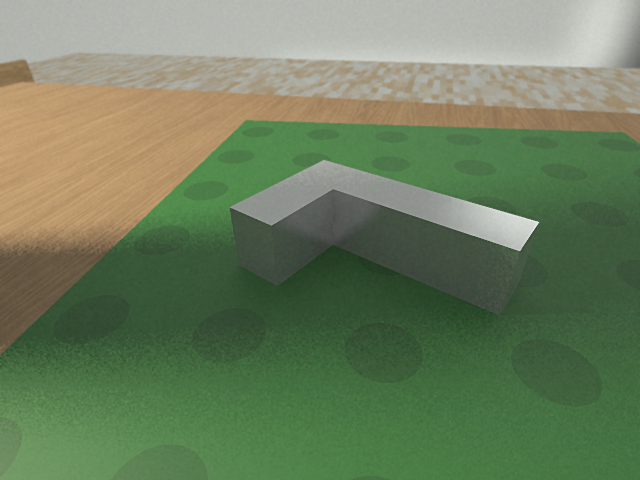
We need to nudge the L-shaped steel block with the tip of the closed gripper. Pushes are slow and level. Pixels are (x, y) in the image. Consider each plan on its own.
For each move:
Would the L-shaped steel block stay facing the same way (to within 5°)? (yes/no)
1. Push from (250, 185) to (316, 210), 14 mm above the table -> yes
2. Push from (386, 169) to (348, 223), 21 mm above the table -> no
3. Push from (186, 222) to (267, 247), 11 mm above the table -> no
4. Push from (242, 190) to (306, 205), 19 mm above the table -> yes
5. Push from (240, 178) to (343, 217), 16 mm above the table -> yes
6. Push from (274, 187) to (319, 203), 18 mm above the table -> yes
